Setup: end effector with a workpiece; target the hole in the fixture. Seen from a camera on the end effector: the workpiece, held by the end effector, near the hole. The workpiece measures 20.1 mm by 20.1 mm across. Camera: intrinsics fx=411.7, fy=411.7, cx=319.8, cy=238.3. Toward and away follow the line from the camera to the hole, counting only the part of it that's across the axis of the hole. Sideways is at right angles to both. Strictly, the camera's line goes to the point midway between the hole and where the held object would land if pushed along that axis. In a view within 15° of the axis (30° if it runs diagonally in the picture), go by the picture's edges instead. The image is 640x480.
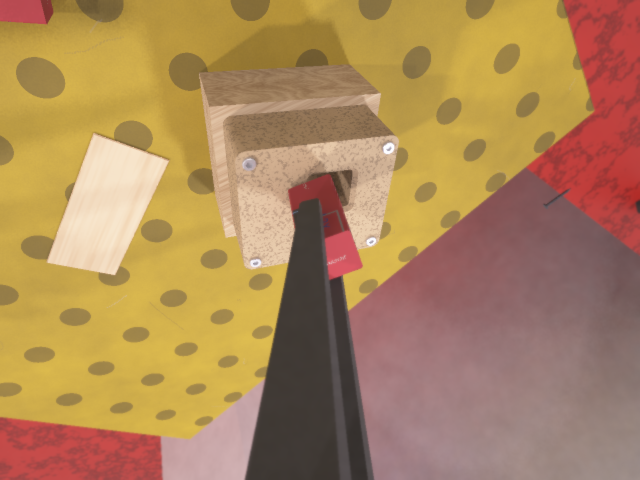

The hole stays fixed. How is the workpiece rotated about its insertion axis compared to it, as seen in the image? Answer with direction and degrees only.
counterclockwise 21 degrees

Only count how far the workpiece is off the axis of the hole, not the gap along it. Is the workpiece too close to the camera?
Yes.

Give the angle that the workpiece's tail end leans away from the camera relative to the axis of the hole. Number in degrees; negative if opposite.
-8

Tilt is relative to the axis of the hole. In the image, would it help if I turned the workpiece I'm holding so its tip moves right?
No

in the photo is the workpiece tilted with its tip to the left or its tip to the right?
right

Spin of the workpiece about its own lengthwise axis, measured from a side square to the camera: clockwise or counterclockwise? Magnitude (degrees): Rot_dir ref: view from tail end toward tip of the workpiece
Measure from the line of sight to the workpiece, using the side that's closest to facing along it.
counterclockwise, 7 degrees

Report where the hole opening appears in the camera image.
(331, 193)

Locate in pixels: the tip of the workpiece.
(315, 199)

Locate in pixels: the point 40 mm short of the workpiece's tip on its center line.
(330, 255)

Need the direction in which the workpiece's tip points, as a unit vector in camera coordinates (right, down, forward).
[-0.15, -0.61, 0.78]

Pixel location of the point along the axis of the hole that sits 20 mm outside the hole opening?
(346, 219)

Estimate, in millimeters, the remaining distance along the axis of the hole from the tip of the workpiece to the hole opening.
5 mm

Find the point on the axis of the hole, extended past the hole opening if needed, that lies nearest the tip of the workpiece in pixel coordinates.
(334, 199)

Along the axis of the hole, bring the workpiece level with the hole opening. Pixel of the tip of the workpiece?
(312, 193)
